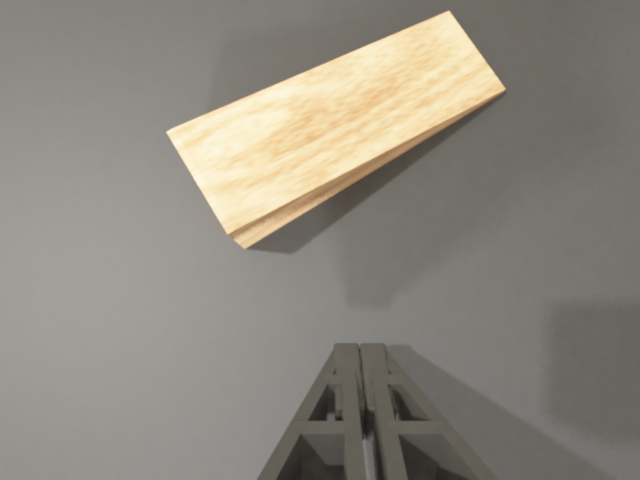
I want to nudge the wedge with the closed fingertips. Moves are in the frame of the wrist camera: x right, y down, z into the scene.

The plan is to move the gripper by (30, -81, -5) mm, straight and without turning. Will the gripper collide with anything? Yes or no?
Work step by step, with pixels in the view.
Path of the gripper's tip: (358, 358) to (472, 63)
Height above the table: 15 mm to 32 mm
Nothing is in the way.
Answer: No
